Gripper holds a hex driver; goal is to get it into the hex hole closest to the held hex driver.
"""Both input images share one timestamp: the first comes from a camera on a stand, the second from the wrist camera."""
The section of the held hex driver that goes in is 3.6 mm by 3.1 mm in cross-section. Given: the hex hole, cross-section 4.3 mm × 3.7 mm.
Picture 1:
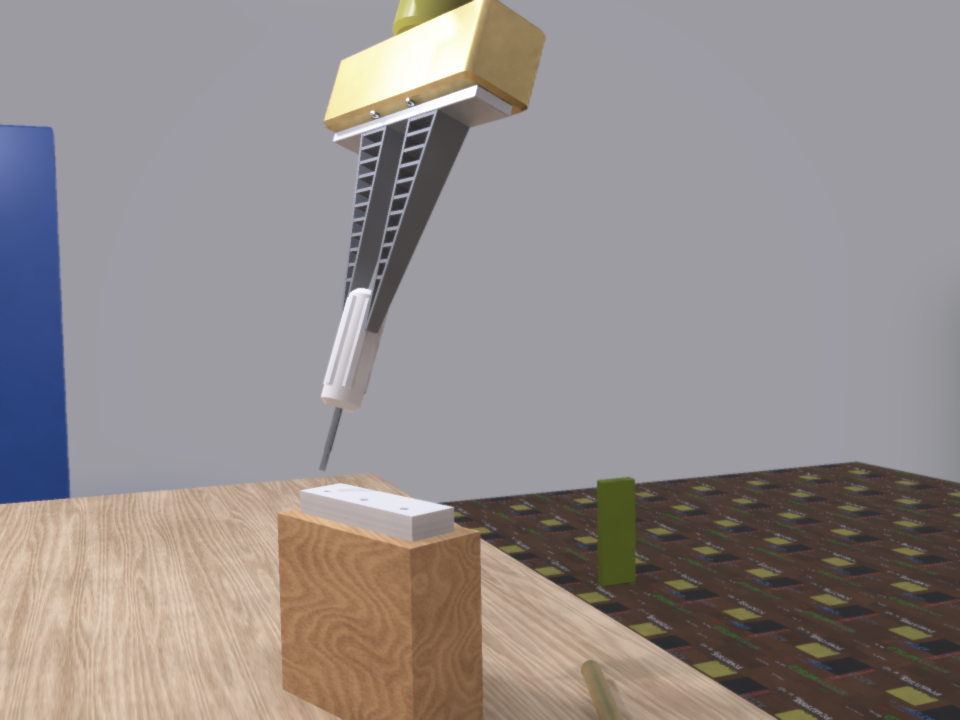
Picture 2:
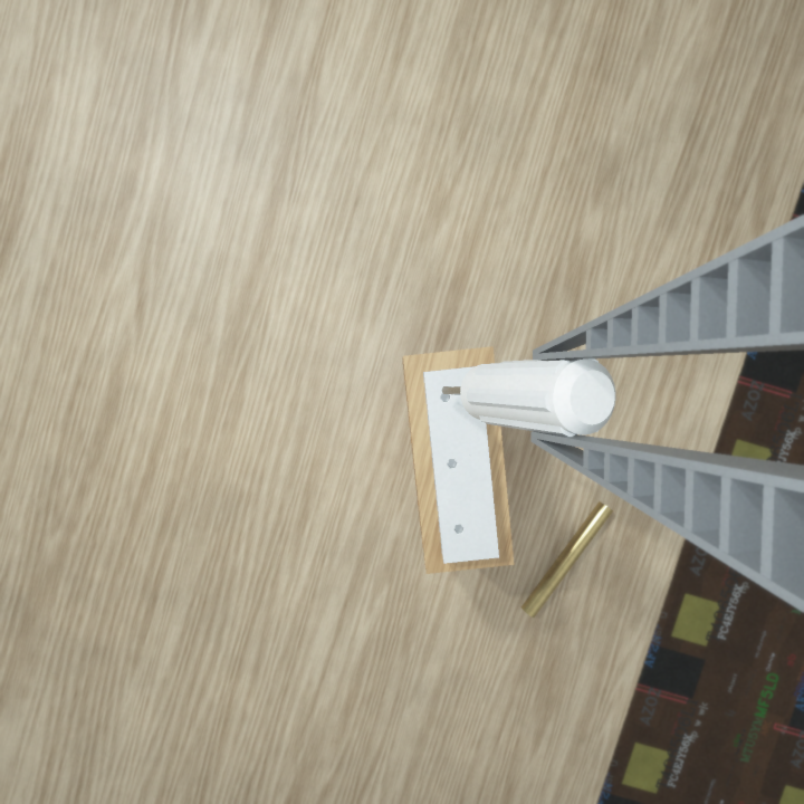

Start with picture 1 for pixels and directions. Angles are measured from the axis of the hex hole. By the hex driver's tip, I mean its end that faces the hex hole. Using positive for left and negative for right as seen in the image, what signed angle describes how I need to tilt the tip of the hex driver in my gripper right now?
-17°
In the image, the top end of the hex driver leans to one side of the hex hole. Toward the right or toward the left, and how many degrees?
Toward the right, 17°
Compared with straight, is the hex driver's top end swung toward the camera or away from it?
The top end is swung away from the camera.
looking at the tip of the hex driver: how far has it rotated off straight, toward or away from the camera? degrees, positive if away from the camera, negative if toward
-11°
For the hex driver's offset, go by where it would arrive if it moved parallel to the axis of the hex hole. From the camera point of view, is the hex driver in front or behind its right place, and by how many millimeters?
Behind, 2.7 mm
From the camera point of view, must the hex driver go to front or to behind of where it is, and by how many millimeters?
To front, 2.7 mm
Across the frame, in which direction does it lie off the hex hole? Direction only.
left
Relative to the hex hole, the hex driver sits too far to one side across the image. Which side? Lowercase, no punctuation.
left
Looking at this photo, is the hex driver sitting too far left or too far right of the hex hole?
It's sitting too far left.
